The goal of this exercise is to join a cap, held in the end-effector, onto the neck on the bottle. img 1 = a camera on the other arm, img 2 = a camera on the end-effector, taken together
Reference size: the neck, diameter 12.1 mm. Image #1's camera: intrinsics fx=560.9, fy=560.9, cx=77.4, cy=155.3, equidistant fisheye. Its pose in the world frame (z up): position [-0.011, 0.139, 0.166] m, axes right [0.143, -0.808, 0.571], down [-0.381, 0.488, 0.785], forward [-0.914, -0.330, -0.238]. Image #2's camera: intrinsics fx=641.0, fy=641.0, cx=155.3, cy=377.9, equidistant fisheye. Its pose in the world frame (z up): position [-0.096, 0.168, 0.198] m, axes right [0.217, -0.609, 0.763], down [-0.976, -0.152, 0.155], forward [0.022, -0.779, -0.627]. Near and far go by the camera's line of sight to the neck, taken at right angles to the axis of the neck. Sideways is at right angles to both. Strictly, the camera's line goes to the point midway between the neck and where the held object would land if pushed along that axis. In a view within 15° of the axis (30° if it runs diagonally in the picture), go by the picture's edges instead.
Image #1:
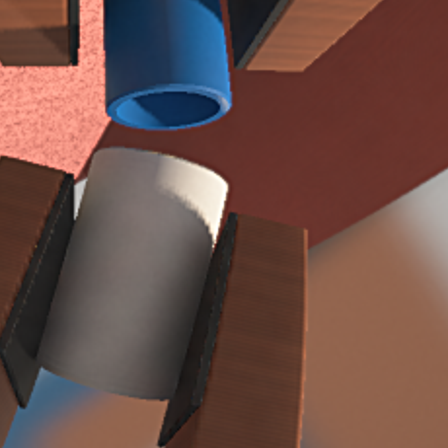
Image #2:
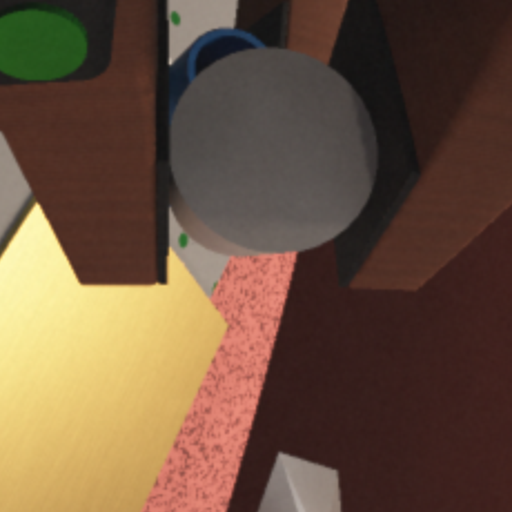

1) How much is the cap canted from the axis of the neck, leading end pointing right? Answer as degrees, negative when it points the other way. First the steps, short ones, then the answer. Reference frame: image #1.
Leading end at (160, 170)
20 mm back along its center line: (116, 336)
If it were straight, that would be at (164, 342)
The difference has a component of 47.7 px left
At about 8.8 px/mm, that's 47.7 / 8.8 = 5.4 mm
Its back end leans asin(5.4 / 20) = 16° that way, so its leading end points right
So: 16
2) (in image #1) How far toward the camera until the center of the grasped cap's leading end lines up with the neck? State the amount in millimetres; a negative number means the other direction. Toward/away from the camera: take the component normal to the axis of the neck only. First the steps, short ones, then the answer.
Image #1: leading end at (160, 170), neck at (168, 110)
Image #2: leading end at (238, 186), neck at (233, 72)
Let g be the gap along the axis, d the offset away from image #1's camera, and s the offset to the right in image #1
s ≈ -1.1 mm
In image #1 it looks 7.0 mm out along the axis: 0.94 g + 0.34 d = 7.0
In image #2 it looks 10.8 mm across the axis (down is positive): 0.79 d + 0.61 s = 10.8
Solving: g = 2.2 mm, d = 14.5 mm
So: 14.5
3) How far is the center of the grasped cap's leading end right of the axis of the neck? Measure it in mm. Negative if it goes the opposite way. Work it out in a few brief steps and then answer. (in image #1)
Leading end at (160, 170), neck at (168, 110)
Gap along the axis ≈ 2.3 mm
Pushed straight on, it lands at (159, 152)
Its miss has a component of 10.3 px left
Scale that way ≈ 9.32 px/mm
Offset = 10.3 / 9.32 = 1.1 mm
So: -1.1
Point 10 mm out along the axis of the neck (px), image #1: (172, 215)
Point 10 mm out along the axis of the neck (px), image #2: (268, 47)
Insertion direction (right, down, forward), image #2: [-0.26, -0.16, 0.95]
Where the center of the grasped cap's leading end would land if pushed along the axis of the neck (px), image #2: (230, 188)
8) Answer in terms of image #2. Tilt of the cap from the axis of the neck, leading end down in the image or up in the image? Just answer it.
Down
